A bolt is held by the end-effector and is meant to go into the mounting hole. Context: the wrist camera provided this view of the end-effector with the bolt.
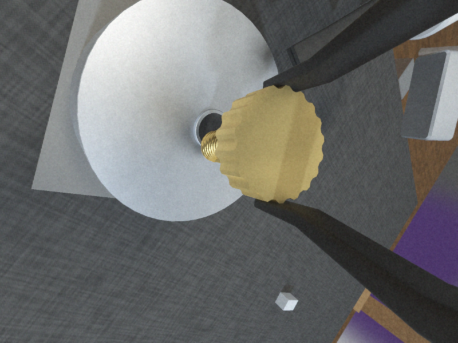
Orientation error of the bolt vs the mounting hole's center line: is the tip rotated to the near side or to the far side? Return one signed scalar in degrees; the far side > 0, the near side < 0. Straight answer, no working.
10.1
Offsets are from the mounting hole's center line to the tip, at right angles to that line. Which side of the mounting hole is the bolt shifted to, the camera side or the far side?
The far side, 3 mm.
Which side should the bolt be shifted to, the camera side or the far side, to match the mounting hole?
The camera side, 3 mm.
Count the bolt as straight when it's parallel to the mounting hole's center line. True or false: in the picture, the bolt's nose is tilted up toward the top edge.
False
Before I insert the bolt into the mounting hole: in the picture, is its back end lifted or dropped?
Lifted
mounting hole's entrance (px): (213, 129)
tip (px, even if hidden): (214, 146)
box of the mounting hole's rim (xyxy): [198, 112, 227, 146]
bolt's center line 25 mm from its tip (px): (234, 146)
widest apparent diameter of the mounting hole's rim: 34 px
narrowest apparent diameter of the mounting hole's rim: 28 px
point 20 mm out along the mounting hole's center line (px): (231, 136)
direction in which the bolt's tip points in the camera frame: [-0.49, -0.08, 0.87]
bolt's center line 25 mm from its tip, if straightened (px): (237, 156)
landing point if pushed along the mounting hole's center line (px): (211, 145)
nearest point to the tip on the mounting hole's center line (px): (216, 130)
